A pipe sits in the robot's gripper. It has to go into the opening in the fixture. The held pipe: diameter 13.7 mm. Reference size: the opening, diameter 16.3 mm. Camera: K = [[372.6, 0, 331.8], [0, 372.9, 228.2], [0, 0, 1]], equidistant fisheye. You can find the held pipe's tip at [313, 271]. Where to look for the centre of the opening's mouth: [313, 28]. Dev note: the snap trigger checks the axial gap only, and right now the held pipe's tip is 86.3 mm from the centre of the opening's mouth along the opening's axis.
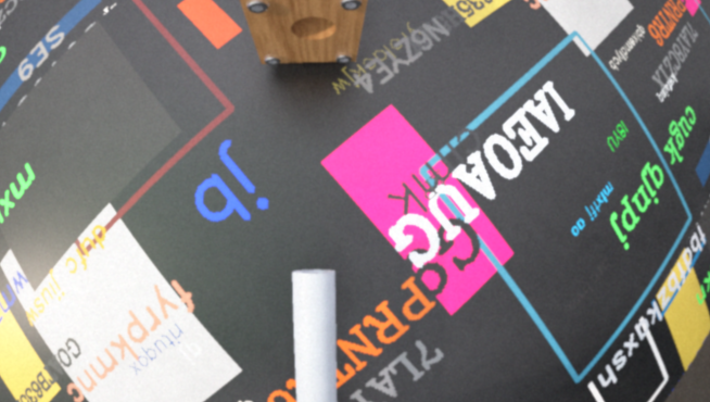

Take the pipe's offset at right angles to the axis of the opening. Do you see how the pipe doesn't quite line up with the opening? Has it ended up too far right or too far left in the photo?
It's ended up too far left.

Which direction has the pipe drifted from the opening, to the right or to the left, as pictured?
It has drifted to the left.

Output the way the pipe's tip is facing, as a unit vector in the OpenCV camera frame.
[-0.02, -1.00, 0.02]

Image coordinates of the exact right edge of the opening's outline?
[335, 28]

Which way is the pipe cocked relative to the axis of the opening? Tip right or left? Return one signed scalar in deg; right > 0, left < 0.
0

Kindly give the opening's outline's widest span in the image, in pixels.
45

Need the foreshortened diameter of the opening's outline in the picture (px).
23

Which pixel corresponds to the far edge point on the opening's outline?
[313, 39]

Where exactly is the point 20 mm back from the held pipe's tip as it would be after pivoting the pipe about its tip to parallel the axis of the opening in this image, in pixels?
[315, 331]

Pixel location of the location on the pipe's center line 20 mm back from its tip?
[315, 331]

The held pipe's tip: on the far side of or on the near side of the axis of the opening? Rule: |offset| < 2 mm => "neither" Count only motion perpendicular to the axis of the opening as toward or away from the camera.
neither

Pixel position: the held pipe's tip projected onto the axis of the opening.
[317, 271]

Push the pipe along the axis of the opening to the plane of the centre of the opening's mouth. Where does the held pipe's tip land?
[310, 29]
